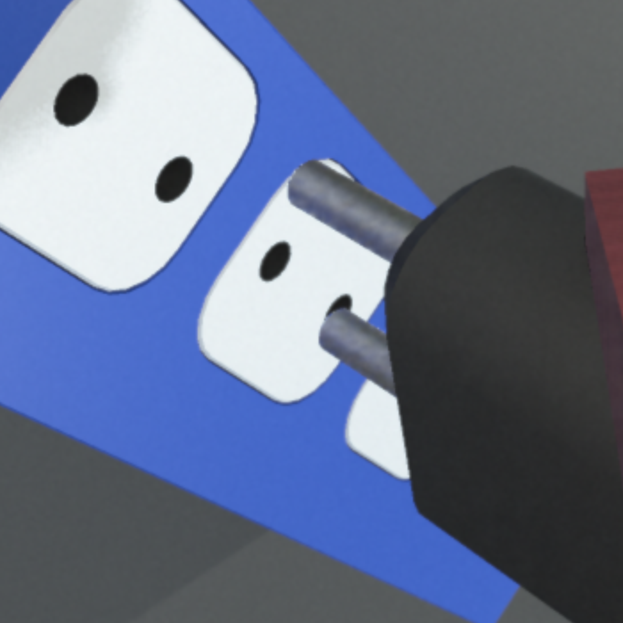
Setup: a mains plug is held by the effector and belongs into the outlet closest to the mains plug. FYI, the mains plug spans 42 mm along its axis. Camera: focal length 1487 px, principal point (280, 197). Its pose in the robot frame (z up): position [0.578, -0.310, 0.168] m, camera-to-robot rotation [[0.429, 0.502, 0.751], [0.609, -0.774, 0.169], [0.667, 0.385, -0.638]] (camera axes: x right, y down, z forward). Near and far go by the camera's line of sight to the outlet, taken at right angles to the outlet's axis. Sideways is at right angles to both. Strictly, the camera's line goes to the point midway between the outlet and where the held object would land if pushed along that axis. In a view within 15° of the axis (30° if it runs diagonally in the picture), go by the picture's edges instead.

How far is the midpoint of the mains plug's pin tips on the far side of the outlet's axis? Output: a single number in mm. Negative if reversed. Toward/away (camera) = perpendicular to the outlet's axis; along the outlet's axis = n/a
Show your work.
Leading end at (317, 257), outlet at (127, 142)
Gap along the axis ≈ 26.5 mm
Pushed straight in, it lands at (122, 137)
Its miss has a component of 7.4 px toward the camera
Scale that way ≈ 6.61 px/mm
Offset = 7.4 / 6.61 = 1.1 mm
=> -1.1
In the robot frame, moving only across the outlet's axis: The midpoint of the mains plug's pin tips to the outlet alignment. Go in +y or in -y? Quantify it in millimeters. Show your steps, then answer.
Move down in the image ≈ 0.1 mm, along [0.19, -0.98, -0.01]
Move away from the camera ≈ 1.1 mm, along [0.98, 0.19, -0.09]
y: 0.1 × -0.98 + 1.1 × 0.19 = 0.1 mm
=> +y, 0.1 mm
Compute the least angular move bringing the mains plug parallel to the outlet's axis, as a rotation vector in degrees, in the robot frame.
[0, 1, 0]
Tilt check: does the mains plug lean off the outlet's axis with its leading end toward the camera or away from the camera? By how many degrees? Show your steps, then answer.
If it were straight, the mains plug would be seen about 58° from end-on
It's seen about 57° from end-on
Its rear end leans 58 - 57 = 1° toward the camera, so its leading end points away from the camera
=> Away, 1 deg
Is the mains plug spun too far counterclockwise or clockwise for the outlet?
Clockwise
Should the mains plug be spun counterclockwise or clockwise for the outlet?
Counterclockwise
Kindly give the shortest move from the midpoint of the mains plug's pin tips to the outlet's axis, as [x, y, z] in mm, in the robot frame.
[1.1, 0.1, -0.1]
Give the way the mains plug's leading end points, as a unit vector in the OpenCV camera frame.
[-0.70, -0.41, 0.58]
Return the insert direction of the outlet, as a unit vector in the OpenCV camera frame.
[-0.71, -0.42, 0.56]
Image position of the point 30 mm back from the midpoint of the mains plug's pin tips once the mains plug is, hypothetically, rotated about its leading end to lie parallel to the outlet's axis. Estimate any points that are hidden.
(599, 431)
